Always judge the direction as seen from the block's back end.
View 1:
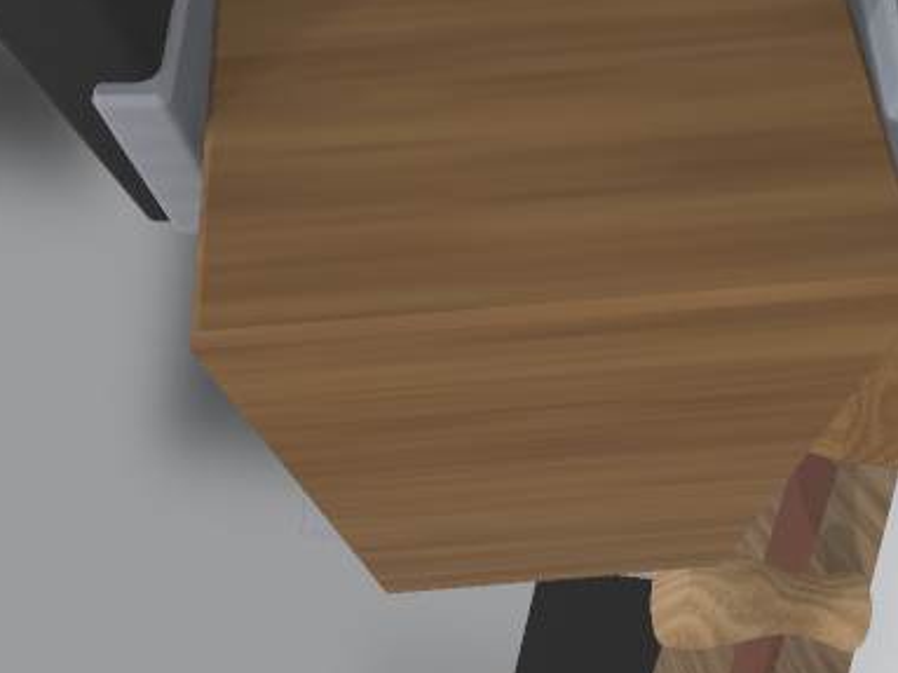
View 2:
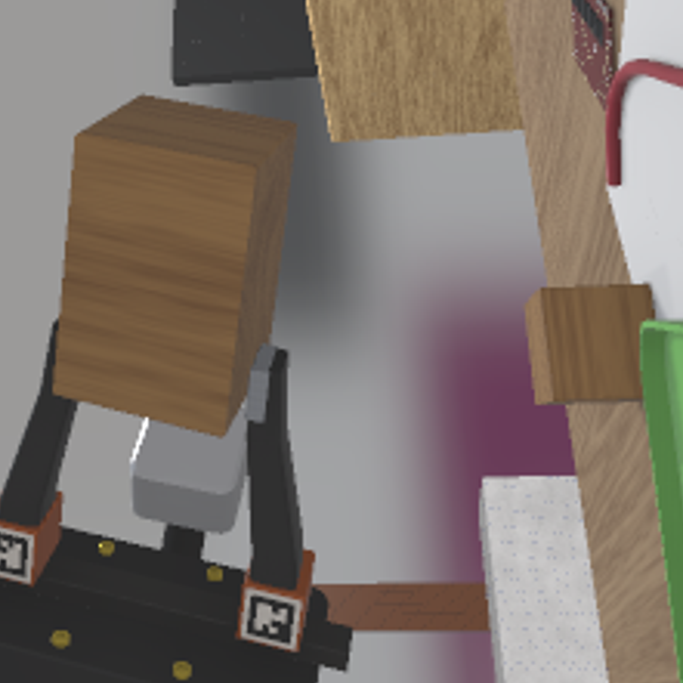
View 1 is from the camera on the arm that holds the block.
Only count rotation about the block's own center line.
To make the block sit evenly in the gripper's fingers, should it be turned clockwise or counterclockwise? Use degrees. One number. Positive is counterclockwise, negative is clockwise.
-4
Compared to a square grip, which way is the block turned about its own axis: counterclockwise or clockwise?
counterclockwise
